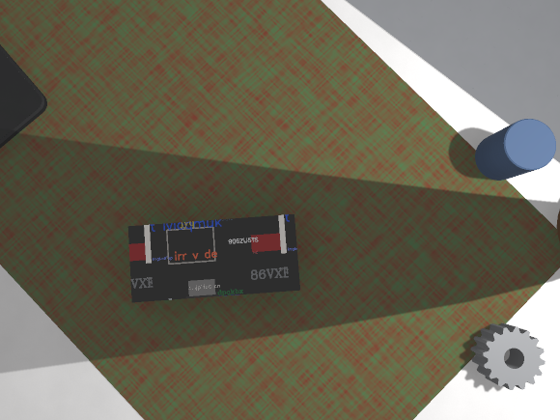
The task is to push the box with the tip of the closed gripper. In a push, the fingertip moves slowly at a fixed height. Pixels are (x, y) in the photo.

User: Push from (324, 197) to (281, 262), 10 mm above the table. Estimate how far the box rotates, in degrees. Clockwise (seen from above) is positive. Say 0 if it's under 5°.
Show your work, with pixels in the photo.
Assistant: In the photo, it goes mostly down.
The center of mass is at (215, 257).
The push's line passes right of the center of mass.
Pushing down, right of the center of mass, turns it clockwise.
Answer: 18
